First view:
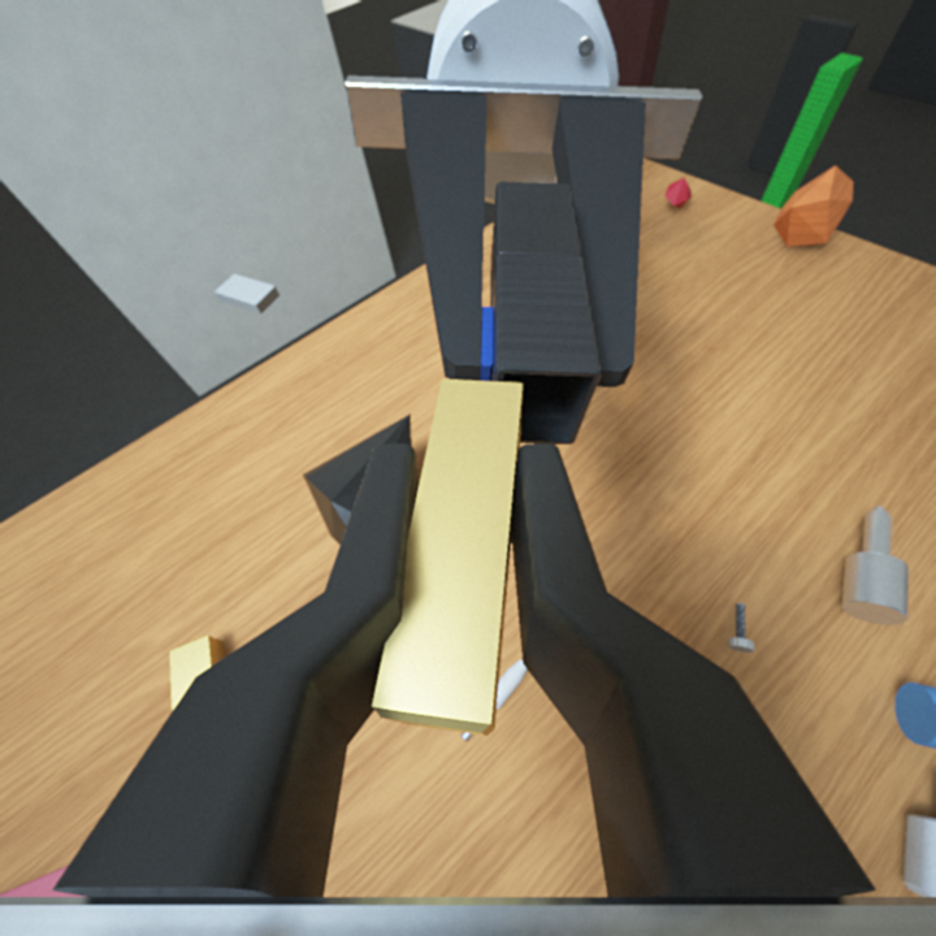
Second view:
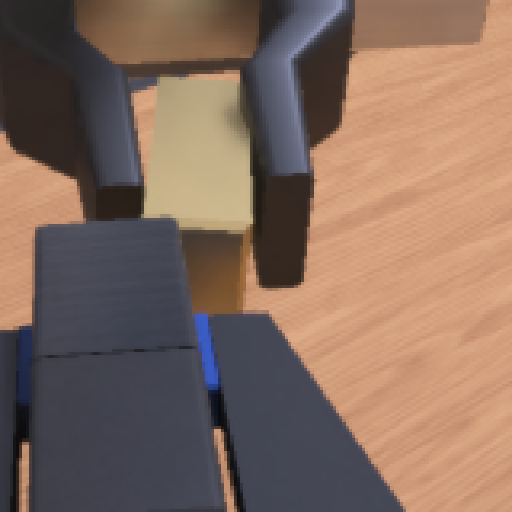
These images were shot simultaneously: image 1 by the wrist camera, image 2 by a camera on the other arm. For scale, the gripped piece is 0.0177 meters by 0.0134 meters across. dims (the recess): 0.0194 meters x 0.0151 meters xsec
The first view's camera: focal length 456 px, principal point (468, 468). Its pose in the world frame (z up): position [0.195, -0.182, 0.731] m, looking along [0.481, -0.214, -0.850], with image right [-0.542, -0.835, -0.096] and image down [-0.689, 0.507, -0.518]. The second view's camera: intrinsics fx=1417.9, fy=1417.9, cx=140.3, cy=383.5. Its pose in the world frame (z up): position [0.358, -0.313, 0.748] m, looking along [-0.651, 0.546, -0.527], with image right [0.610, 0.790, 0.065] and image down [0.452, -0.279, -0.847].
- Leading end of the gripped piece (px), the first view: (484, 410)
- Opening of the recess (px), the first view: (539, 411)
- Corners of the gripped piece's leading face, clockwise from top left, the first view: (449, 379), (516, 382), (515, 437), (457, 433)
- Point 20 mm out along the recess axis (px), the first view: (546, 508)
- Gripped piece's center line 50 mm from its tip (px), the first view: (440, 720)
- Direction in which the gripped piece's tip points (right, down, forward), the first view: [0.13, -0.85, 0.51]
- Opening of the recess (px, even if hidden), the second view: (111, 298)
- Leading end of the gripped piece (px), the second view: (192, 286)
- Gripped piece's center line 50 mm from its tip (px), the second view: (198, 133)
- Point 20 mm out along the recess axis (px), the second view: (106, 227)
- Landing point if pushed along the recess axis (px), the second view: (193, 288)
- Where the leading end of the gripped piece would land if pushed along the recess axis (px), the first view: (484, 407)

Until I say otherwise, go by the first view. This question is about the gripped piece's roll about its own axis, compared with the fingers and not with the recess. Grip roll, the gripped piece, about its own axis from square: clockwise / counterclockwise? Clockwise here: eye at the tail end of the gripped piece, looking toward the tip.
Counterclockwise

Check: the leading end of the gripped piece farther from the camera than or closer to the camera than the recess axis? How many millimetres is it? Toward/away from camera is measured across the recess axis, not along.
Closer, 1.8 mm

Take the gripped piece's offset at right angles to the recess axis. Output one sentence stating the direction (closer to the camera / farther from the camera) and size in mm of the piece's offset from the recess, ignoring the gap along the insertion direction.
The piece is 1.8 mm closer to the camera.

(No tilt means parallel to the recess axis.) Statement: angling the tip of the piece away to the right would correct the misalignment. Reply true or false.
false

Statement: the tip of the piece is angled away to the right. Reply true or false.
true

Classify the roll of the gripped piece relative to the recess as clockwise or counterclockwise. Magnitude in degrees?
Counterclockwise, 6°

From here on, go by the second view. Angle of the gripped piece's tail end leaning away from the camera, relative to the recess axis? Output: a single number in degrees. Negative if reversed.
1
